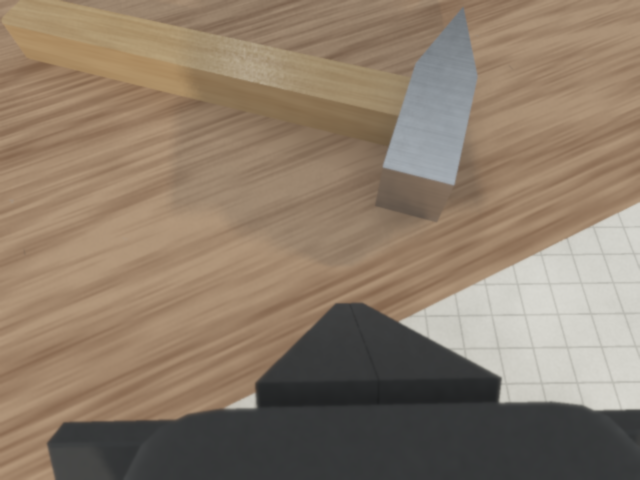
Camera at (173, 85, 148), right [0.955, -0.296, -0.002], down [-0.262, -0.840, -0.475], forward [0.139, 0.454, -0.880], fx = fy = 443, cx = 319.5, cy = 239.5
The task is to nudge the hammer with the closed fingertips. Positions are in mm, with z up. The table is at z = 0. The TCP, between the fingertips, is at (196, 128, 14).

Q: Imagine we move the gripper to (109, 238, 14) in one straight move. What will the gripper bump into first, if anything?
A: Nothing

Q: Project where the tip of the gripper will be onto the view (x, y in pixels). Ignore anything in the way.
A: (57, 121)

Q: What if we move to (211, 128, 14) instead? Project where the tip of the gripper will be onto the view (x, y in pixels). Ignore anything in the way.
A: (393, 294)

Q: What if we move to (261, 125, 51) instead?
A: (594, 199)

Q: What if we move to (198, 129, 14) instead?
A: (354, 302)

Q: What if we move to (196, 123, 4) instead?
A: (351, 331)
